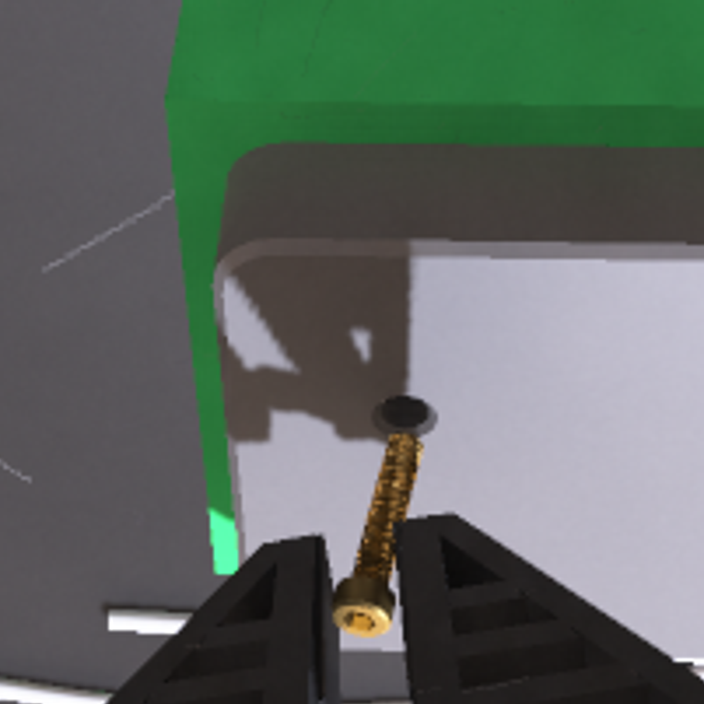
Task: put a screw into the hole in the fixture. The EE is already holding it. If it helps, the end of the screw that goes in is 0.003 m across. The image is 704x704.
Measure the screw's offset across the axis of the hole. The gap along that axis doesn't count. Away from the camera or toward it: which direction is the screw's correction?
Toward the camera.
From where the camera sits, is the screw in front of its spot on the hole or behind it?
behind
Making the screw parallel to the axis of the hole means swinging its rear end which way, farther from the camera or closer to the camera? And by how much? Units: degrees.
2 degrees closer
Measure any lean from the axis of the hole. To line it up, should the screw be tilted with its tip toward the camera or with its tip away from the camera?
Tilt it 2° with its tip away from the camera.
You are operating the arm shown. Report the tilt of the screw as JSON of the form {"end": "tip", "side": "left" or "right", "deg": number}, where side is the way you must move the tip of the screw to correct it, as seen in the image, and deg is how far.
{"end": "tip", "side": "left", "deg": 11}
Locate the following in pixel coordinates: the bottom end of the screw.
(406, 443)
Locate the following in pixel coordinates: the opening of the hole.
(404, 417)
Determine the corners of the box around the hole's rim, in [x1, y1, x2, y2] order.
[379, 401, 429, 434]
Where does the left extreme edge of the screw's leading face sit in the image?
(387, 440)
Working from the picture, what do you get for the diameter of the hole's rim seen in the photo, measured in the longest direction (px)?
50
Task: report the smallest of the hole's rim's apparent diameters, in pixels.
33
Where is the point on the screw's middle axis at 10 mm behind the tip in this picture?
(379, 544)
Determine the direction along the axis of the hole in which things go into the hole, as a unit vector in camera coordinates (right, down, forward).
[0.04, -0.67, 0.74]
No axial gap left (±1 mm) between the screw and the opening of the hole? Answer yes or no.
yes
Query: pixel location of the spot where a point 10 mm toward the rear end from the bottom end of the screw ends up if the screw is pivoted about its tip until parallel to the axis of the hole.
(403, 544)
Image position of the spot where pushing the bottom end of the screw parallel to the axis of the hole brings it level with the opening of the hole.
(406, 439)
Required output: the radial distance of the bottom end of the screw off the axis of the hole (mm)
2.7
